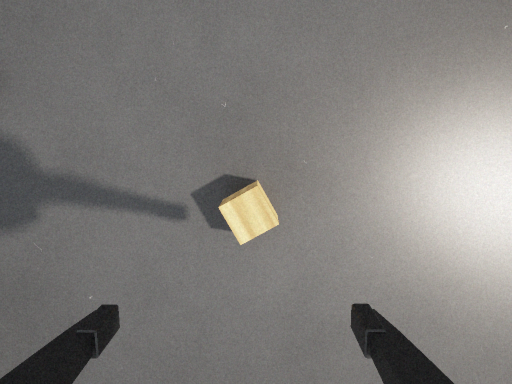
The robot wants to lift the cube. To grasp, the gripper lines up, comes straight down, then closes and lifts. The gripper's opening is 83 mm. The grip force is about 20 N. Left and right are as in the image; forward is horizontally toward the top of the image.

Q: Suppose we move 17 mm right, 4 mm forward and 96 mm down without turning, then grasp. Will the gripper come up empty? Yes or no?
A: Yes

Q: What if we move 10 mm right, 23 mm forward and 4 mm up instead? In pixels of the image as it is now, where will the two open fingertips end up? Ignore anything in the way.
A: (140, 258) and (386, 257)
